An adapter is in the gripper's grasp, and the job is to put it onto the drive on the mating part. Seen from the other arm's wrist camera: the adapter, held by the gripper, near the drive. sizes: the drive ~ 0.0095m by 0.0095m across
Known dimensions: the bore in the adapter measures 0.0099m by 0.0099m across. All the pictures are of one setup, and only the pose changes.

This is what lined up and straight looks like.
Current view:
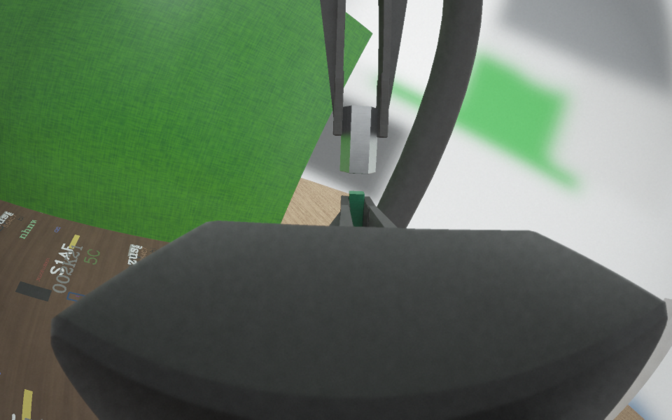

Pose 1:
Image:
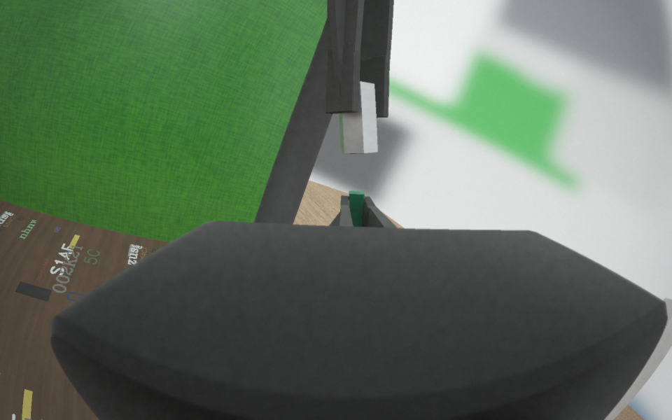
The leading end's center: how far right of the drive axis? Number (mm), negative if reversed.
0.2
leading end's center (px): (359, 152)
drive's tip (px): (356, 192)
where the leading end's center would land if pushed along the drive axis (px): (356, 195)

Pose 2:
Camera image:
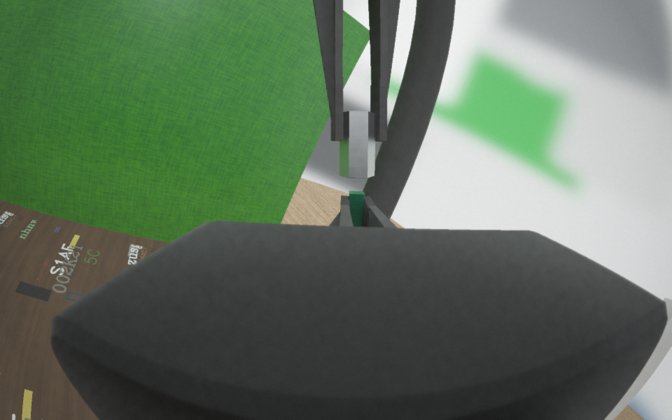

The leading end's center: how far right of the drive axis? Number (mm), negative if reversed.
-0.3
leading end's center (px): (357, 175)
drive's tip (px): (356, 192)
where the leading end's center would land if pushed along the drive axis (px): (356, 191)

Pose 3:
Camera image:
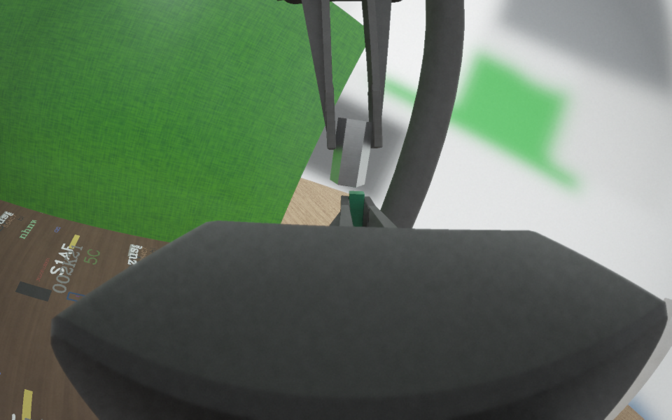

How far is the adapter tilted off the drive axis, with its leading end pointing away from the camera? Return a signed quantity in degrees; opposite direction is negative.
4.6

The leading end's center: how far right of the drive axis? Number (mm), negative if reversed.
-6.3
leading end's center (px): (347, 182)
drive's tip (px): (356, 192)
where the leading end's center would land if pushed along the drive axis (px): (346, 191)

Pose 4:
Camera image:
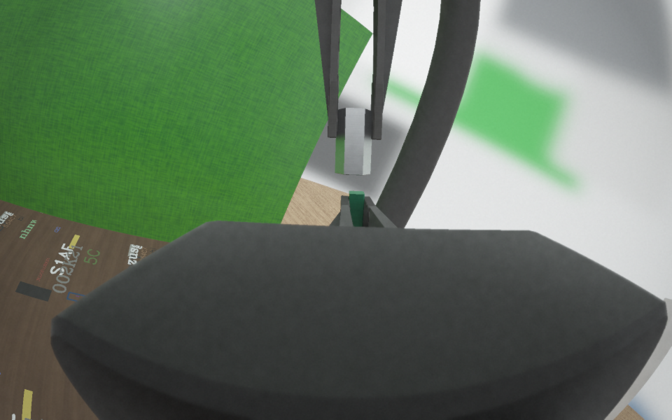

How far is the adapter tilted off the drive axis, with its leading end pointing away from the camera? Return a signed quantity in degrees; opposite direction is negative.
-2.2

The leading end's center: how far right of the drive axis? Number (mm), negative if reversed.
-3.1
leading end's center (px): (352, 173)
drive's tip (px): (356, 192)
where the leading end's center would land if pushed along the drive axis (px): (351, 191)

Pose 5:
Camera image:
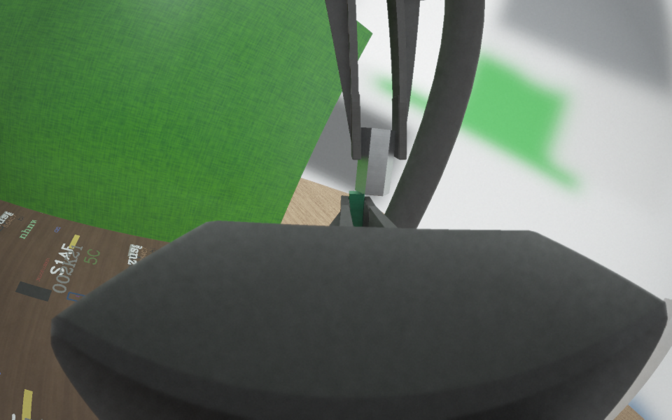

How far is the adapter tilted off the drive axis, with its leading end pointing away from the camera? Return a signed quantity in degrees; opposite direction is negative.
1.3

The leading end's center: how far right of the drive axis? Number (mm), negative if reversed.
9.7
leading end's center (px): (372, 191)
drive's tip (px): (356, 192)
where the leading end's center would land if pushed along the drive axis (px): (372, 192)

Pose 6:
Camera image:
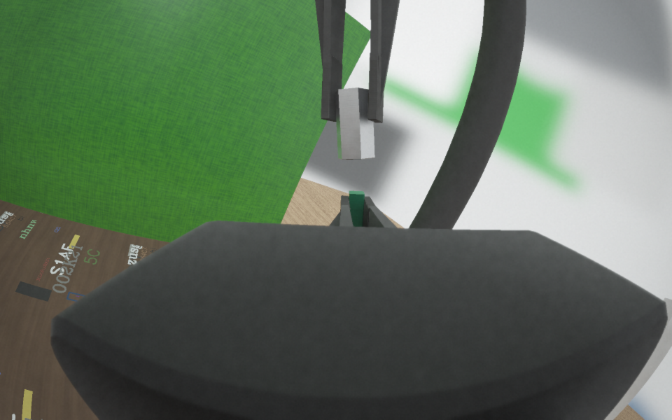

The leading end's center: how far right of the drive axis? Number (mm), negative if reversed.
-1.3
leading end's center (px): (356, 158)
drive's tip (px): (356, 192)
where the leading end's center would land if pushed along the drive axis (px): (354, 194)

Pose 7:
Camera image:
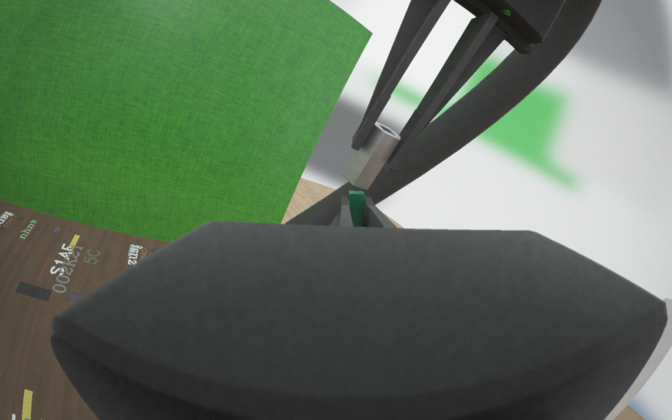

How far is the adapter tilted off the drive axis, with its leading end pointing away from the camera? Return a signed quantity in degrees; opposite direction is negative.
17.4

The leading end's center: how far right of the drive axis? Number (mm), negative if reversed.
-0.6
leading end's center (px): (356, 179)
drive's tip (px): (356, 192)
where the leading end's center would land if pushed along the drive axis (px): (355, 188)
